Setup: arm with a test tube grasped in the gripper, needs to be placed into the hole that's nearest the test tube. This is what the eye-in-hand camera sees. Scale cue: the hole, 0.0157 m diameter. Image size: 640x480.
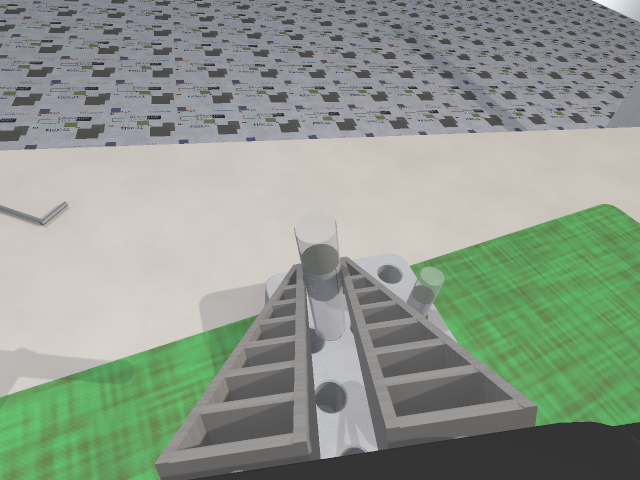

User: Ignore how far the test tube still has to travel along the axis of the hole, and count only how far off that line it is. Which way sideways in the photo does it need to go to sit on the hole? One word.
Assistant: right
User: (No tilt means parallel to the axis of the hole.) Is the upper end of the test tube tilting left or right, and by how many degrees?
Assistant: Left, 10 degrees
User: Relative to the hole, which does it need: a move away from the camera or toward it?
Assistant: toward
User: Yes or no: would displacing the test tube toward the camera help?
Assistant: Yes
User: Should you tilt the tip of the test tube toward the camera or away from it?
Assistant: toward
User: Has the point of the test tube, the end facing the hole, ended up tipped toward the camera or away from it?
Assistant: Away from it
